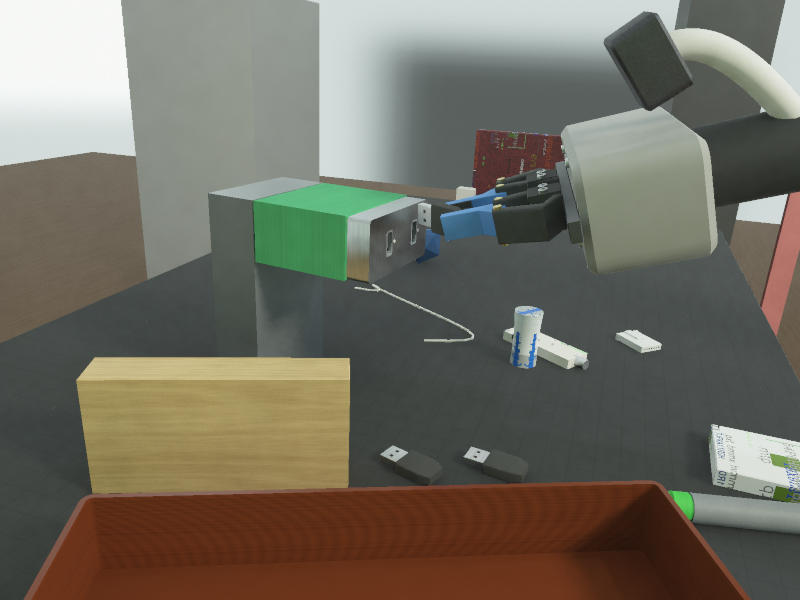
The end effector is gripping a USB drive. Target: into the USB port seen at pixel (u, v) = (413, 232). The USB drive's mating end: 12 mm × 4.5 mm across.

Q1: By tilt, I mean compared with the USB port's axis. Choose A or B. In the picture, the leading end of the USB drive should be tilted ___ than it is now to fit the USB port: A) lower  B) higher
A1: A

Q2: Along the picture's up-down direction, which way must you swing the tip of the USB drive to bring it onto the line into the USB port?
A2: Downward

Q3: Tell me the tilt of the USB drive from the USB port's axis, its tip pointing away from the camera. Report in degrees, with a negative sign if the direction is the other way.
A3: 19

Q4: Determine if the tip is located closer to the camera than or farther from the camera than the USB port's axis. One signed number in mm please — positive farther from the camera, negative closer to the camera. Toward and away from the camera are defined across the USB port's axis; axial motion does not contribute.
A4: -2.7

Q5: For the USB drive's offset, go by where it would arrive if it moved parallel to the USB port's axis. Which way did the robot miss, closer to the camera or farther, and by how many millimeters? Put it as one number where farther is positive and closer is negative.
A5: -2.7 mm

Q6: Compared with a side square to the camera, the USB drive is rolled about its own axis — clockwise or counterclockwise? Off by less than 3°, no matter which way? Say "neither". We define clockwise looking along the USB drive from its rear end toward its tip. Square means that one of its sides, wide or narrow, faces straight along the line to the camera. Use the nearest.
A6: counterclockwise

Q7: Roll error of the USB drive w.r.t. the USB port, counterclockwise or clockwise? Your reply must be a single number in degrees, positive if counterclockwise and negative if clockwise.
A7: 6

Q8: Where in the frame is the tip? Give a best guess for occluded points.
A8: (420, 213)

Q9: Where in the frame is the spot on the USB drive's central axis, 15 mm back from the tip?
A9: (438, 218)

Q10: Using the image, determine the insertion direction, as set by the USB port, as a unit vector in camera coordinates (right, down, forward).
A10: [-0.89, -0.20, 0.42]

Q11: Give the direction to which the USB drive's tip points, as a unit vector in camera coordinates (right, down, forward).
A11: [-0.68, -0.28, 0.68]

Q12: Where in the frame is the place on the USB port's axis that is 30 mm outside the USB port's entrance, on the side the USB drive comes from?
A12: (460, 239)

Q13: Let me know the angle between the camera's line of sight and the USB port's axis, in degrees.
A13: 65°

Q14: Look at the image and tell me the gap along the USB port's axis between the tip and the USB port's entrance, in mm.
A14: 3.5 mm

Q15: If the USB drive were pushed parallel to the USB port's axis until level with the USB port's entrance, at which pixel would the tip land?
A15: (415, 212)
